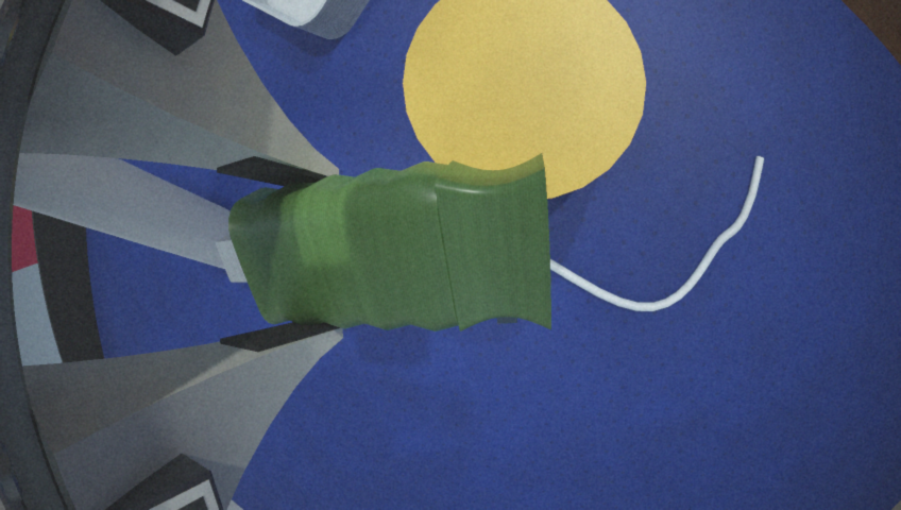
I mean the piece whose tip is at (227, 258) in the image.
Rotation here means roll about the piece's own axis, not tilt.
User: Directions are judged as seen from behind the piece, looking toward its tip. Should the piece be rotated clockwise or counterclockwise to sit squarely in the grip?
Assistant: Clockwise
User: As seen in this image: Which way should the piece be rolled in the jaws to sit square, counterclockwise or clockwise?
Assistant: Clockwise
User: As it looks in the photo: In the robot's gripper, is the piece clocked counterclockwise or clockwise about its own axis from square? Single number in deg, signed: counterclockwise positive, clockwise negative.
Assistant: +26.0
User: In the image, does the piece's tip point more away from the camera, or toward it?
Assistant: Away
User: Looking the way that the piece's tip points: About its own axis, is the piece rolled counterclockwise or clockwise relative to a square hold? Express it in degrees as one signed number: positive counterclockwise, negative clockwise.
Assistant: +26.0
